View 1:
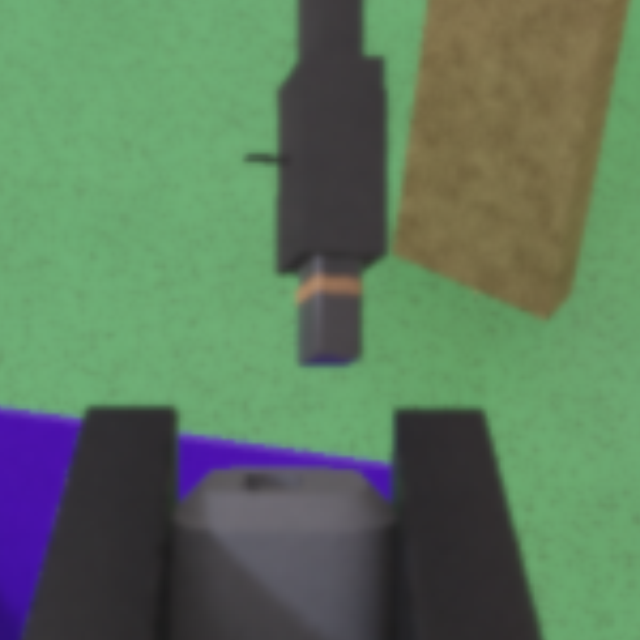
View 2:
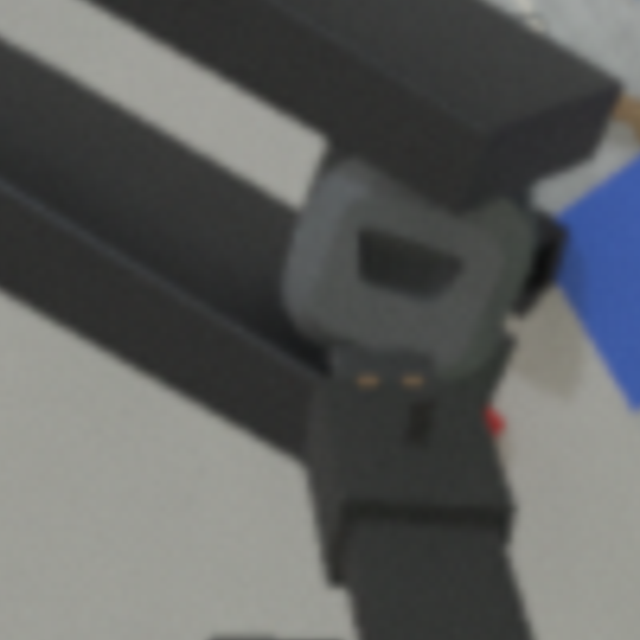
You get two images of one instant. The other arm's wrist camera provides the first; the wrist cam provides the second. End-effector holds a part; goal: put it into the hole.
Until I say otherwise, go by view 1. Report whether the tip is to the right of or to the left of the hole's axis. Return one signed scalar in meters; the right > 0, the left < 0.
0.004
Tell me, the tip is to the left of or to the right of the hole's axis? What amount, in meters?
Right, 0.004 m
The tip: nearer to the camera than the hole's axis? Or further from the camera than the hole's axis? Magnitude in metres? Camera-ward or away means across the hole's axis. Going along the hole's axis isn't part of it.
0.000 m
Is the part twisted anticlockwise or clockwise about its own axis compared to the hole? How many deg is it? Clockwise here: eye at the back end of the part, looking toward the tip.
Anticlockwise, 10.8°
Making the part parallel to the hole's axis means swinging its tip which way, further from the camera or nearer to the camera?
Further
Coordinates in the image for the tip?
(330, 362)
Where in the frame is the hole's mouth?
(272, 481)
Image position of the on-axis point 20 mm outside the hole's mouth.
(274, 201)
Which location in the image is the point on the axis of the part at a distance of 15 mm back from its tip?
(330, 159)
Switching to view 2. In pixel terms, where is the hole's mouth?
(405, 268)
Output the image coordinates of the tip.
(377, 370)
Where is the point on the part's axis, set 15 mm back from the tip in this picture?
(407, 488)
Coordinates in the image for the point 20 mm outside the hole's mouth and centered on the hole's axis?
(386, 395)
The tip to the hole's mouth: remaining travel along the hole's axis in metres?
0.008 m
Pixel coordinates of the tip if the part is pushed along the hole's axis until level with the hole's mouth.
(385, 318)
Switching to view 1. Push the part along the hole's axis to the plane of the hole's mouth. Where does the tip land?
(329, 481)
